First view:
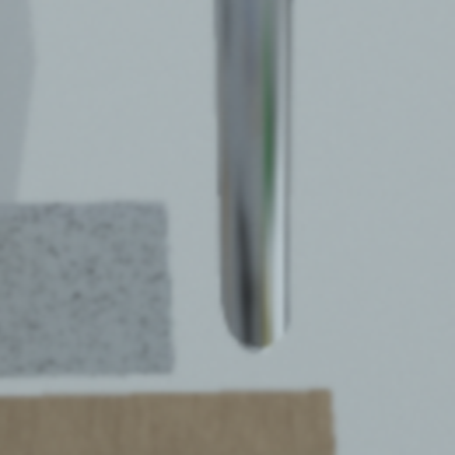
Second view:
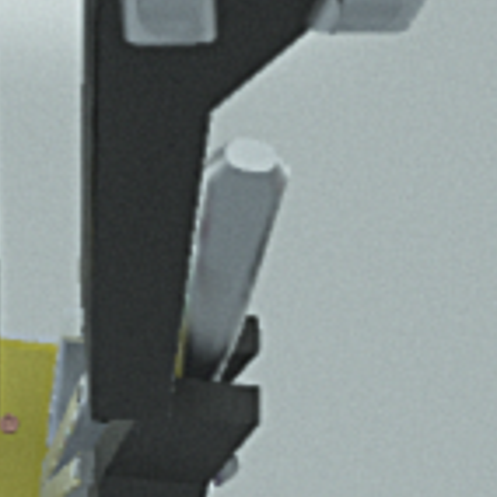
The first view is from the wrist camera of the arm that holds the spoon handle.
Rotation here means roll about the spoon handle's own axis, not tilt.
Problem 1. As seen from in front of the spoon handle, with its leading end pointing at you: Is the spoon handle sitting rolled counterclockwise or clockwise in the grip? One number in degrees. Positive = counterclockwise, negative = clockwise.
-11
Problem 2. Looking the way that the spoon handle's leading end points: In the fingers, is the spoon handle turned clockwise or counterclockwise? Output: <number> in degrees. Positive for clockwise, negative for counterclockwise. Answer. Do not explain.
-11
